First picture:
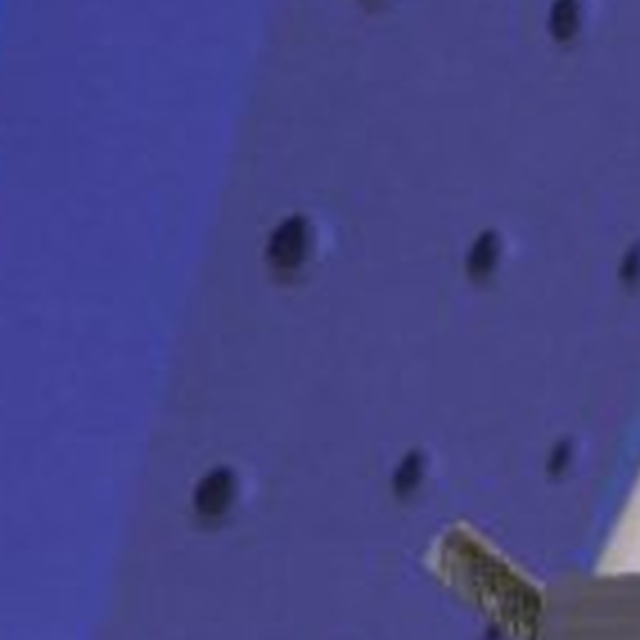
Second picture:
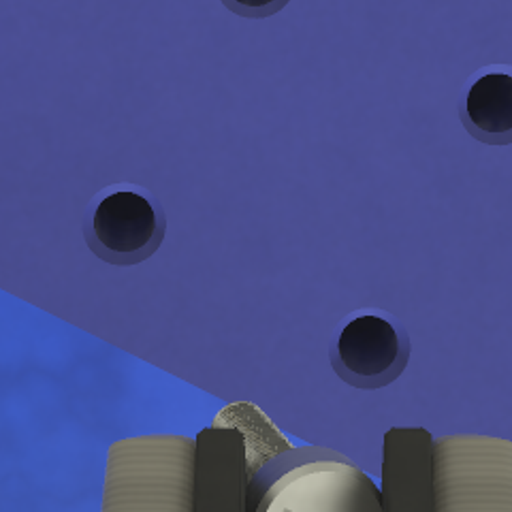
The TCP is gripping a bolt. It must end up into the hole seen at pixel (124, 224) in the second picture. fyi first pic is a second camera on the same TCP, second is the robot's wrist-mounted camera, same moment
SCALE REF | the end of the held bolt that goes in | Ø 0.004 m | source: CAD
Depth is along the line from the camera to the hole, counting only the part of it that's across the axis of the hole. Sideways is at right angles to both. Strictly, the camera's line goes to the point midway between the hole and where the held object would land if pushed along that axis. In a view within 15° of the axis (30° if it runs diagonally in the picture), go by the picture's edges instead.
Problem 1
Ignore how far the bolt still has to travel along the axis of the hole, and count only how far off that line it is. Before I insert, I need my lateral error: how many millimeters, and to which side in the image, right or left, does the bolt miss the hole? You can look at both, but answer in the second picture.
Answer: 8 mm, right
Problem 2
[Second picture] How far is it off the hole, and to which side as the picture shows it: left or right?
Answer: 8 mm to the right
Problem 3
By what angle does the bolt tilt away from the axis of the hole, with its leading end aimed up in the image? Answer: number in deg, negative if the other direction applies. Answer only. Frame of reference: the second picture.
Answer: -3.7
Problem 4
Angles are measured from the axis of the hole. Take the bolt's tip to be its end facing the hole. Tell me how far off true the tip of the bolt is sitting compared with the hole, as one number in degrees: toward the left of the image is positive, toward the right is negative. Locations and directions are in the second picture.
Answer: 9.5°
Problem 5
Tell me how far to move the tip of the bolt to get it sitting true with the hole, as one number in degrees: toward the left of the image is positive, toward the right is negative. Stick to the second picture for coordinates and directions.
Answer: -9.5°
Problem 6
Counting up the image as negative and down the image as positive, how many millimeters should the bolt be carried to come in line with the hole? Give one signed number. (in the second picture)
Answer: -8 mm
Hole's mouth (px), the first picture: (299, 247)
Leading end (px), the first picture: (445, 544)
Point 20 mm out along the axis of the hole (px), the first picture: (478, 367)
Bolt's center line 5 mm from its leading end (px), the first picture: (499, 588)
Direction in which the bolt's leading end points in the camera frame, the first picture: [-0.75, -0.55, 0.35]
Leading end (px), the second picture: (239, 431)
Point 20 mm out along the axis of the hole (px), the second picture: (116, 289)
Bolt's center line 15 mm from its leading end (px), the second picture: (293, 500)
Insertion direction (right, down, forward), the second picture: [-0.09, -0.03, 1.00]
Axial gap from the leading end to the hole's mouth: 25 mm
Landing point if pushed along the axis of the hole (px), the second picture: (226, 324)
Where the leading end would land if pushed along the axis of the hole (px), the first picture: (226, 376)
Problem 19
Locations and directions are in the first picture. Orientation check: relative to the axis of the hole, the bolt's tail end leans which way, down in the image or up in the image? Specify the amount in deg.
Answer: Down, 2.4 deg
